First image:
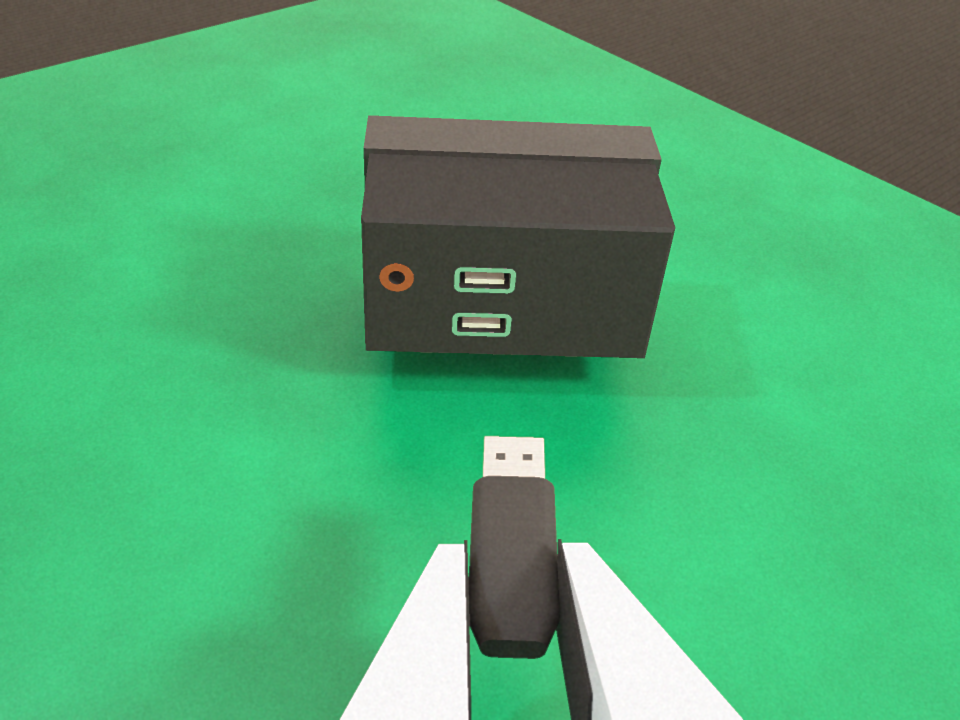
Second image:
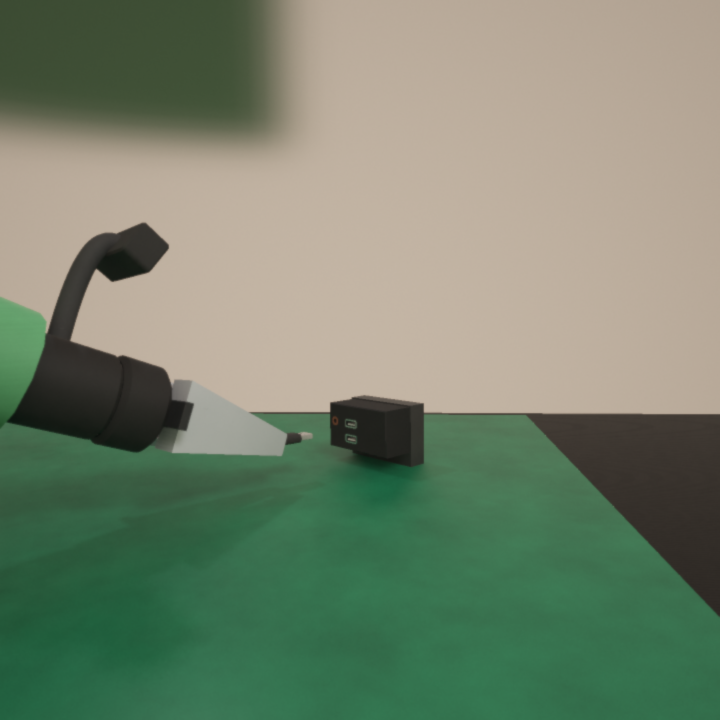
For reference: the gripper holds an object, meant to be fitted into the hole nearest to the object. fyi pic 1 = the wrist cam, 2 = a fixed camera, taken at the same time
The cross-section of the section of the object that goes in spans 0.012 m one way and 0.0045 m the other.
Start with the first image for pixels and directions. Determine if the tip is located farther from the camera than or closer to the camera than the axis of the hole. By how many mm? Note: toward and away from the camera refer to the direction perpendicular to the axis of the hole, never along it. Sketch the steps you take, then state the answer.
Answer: The first image: tip at (513, 444), hole at (484, 280)
The second image: tip at (308, 435), hole at (350, 423)
Let g be the gap along the axis, d the offset away from the first image's camera, and s the offset to the right in the first image
s ≈ 4.3 mm
In the first image it looks 33.4 mm out along the axis: 0.6 g + 0.8 d - 0.01 s = 33.4
In the second image it looks 2.7 mm across the axis (down is positive): 0.99 d + 0.15 s = 2.7
Solving: g = 53.0 mm, d = 2.1 mm
So: Farther, 2.1 mm

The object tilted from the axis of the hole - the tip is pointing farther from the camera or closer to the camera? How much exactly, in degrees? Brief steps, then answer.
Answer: Tip at (513, 444)
30 mm back along its center line: (513, 564)
If it were straight, that would be at (522, 566)
The difference has a component of 2.1 px closer to the camera
At about 3.35 px/mm, that's 2.1 / 3.35 = 0.6 mm
Its tail end leans asin(0.6 / 30) = 1° that way, so its tip points farther from the camera
So: Farther, 1 deg

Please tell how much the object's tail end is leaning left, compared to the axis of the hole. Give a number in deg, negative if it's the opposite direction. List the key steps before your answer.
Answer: Tip at (513, 444)
30 mm back along its center line: (513, 564)
If it were straight, that would be at (522, 566)
The difference has a component of 8.6 px left
At about 5.59 px/mm, that's 8.6 / 5.59 = 1.5 mm
Its tail end leans asin(1.5 / 30) = 3° that way, so its tip points right
So: 3

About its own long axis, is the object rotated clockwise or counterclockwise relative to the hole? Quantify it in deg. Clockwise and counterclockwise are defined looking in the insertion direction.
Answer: Counterclockwise, 3 deg

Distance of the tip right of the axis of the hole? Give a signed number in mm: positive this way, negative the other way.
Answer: 4.3

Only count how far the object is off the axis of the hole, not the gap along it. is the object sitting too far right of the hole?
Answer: yes
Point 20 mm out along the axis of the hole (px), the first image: (487, 332)
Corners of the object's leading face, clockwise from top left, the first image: (484, 435), (543, 437), (542, 452), (484, 450)
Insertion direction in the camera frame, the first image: [-0.02, -0.67, 0.74]
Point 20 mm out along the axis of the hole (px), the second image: (334, 427)
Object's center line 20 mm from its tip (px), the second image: (288, 438)
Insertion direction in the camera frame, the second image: [0.74, -0.07, 0.67]
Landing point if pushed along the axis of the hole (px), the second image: (354, 426)
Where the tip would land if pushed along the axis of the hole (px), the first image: (502, 286)
